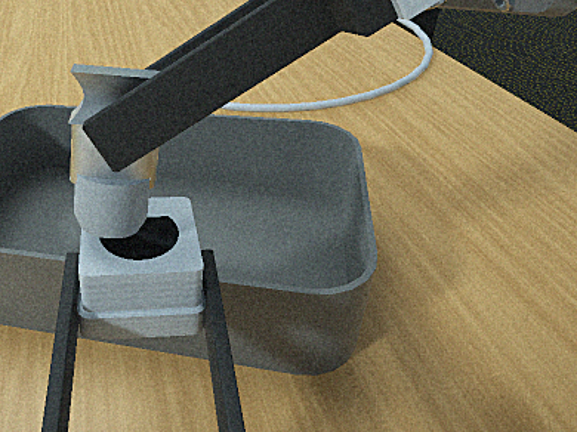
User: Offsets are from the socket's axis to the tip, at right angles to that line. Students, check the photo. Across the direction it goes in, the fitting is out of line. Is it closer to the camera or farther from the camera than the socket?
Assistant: Closer

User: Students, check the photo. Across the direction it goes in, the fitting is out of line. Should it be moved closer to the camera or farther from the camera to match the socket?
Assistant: Farther

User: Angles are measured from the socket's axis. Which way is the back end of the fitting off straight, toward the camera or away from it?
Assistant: Away from the camera, by 13°.

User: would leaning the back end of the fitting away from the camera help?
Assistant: no

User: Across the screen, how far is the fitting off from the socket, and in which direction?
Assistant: 8.0 mm to the left

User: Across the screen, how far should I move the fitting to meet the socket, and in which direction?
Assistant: 8.0 mm to the right

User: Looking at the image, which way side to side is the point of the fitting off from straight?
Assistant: Left

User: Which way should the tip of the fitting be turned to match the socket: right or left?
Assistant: Right
